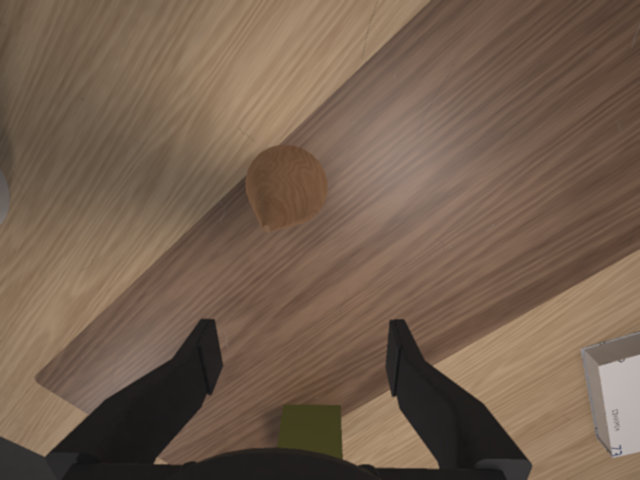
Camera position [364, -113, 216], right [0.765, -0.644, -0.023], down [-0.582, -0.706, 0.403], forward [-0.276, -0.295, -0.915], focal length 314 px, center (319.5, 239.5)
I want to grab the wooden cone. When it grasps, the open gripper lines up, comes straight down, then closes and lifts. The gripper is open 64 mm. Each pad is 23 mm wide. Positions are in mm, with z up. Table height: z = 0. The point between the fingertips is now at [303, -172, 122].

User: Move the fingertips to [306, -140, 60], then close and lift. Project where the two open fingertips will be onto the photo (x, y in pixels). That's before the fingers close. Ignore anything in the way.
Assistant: [216, 222] and [336, 222]

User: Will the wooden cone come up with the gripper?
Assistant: Yes
